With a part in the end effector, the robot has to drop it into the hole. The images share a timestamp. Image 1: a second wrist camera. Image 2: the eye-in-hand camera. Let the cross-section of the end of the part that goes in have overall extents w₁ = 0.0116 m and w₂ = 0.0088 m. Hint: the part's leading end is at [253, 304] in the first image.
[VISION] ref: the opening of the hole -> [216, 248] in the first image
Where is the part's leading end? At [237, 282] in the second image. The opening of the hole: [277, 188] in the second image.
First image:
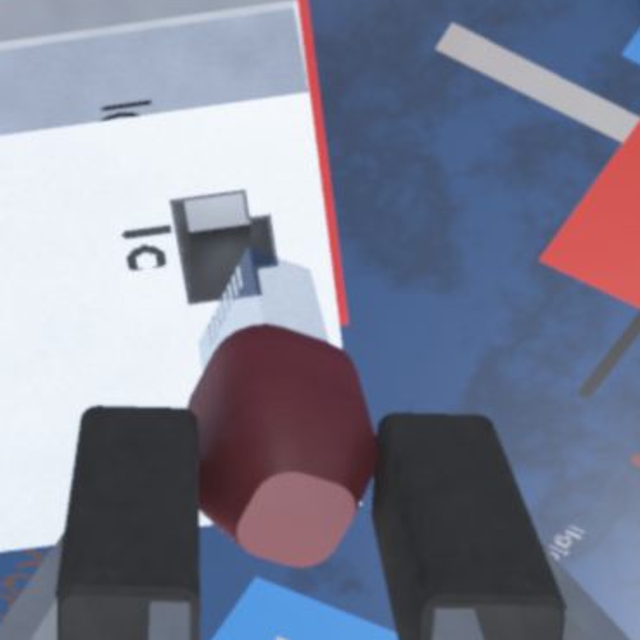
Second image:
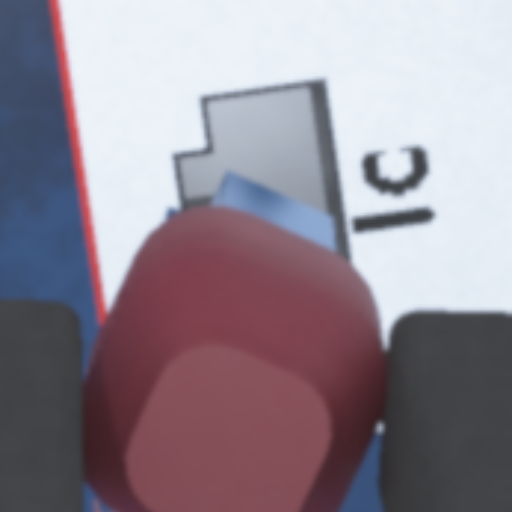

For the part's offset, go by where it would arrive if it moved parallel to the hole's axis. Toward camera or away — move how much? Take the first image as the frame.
2.3 mm away from the camera.
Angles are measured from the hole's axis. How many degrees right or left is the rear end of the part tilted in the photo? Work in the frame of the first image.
3° right.
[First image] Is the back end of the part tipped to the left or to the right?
right
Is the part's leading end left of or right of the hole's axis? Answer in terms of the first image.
right
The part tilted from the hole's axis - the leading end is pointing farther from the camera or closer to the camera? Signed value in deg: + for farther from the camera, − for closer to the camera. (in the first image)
0
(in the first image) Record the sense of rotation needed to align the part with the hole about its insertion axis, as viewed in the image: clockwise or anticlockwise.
anticlockwise
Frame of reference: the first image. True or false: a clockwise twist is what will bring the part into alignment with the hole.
False
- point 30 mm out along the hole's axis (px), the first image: [224, 416]
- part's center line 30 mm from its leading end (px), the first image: [292, 499]
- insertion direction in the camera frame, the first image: [-0.02, -0.48, 0.88]
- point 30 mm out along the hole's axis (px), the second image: [311, 299]
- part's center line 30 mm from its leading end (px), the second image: [229, 430]
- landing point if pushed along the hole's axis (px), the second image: [226, 228]
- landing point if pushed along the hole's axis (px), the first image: [246, 227]
